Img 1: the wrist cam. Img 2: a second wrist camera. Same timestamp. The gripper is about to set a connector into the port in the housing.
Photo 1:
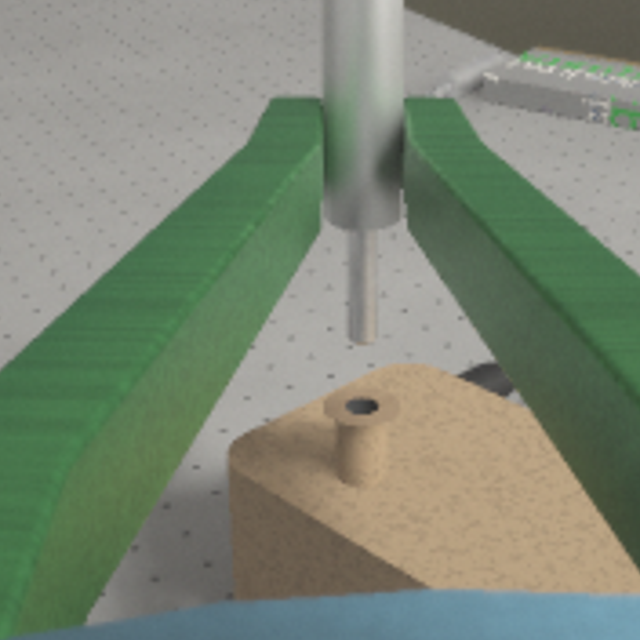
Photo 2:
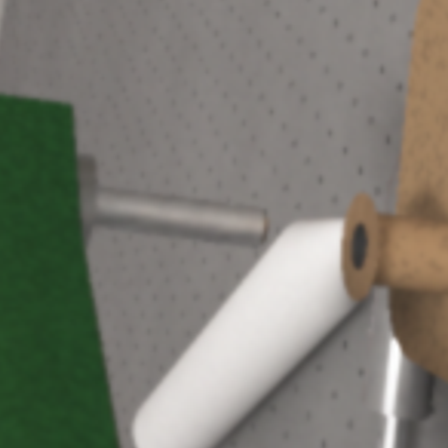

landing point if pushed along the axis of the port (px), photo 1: (362, 403)
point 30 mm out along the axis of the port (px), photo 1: (363, 200)
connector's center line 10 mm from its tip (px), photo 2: (165, 215)
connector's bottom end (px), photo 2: (263, 228)
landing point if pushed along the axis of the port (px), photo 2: (358, 240)
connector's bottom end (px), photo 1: (362, 340)
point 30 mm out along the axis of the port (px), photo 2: (64, 207)

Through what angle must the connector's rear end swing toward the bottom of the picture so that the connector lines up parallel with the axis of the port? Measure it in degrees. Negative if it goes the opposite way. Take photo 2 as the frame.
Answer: 0
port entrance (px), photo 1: (361, 406)
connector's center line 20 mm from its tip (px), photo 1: (362, 200)
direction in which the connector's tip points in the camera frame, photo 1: [0.00, 0.94, 0.33]
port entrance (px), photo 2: (359, 246)

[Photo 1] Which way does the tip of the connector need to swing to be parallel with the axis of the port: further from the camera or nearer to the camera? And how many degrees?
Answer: 0°
